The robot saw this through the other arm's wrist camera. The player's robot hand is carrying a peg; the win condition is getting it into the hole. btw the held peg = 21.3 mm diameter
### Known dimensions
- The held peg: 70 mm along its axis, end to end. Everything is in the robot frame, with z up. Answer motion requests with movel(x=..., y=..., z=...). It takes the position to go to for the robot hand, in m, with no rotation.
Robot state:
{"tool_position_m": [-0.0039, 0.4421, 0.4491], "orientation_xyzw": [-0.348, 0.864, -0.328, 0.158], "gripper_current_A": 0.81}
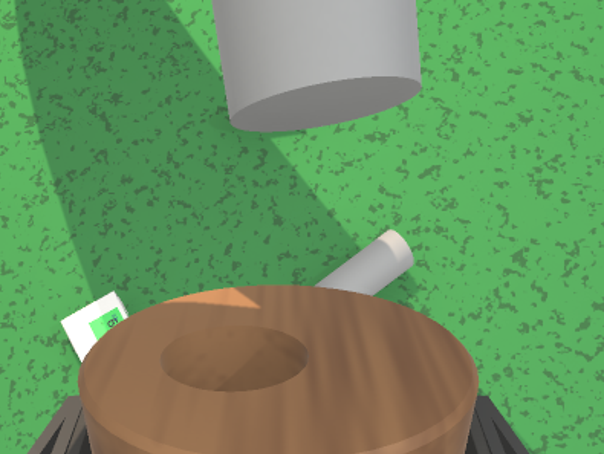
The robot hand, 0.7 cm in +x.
movel(x=0.0031, y=0.4421, z=0.4491)
